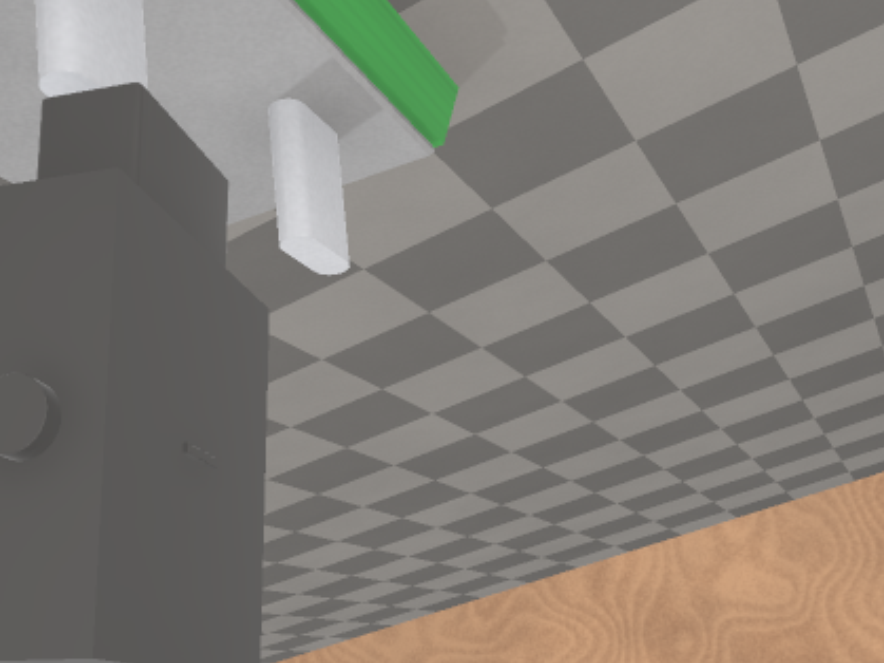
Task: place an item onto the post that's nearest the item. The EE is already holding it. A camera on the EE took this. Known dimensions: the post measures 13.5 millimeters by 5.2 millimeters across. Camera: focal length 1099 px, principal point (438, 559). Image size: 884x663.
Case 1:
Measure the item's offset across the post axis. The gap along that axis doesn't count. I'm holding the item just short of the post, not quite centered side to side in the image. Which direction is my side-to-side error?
Rightward.
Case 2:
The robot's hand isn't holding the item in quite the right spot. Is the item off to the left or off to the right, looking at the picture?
It's off to the right.
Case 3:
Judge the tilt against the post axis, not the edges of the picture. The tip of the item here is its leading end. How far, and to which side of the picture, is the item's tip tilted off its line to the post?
5.7° to the right
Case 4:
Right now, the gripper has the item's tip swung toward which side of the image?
Right
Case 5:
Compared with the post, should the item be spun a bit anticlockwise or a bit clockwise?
anticlockwise
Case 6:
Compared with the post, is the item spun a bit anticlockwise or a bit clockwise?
clockwise
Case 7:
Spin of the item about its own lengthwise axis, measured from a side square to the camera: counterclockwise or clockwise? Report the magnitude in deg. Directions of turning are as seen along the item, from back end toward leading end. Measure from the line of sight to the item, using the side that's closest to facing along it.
counterclockwise, 31.4°
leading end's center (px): (141, 142)
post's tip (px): (96, 107)
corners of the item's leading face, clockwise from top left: (38, 96), (140, 78), (231, 181), (142, 194)
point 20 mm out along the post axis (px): (107, 292)
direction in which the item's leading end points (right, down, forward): [0.00, -0.98, 0.17]
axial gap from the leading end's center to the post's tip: 4.3 mm
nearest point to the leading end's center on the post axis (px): (99, 145)
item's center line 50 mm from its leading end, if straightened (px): (172, 633)
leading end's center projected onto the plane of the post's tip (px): (139, 103)
